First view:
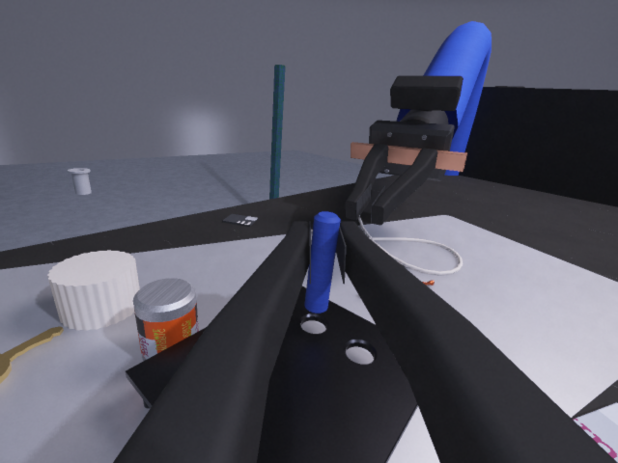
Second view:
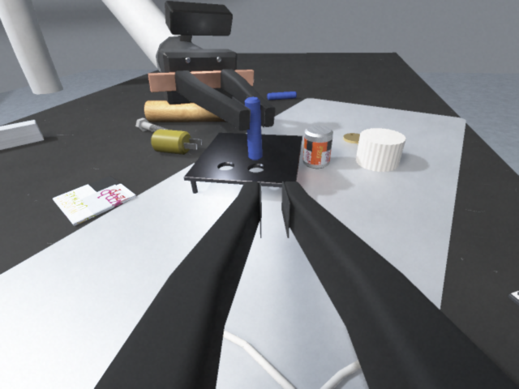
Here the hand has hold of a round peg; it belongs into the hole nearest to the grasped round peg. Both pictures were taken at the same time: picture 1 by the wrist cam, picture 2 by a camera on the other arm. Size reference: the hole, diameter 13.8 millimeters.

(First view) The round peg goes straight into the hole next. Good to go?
Yes. It's lined up and straight, so guide it straight in.
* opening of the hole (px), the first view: (314, 323)
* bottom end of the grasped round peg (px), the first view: (315, 308)
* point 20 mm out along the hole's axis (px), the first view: (317, 291)
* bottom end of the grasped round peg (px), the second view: (255, 158)
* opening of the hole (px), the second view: (256, 167)
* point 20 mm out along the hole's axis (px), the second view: (255, 147)
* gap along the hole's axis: 10 mm
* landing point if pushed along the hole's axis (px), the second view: (256, 167)
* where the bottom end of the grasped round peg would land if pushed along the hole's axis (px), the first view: (314, 323)
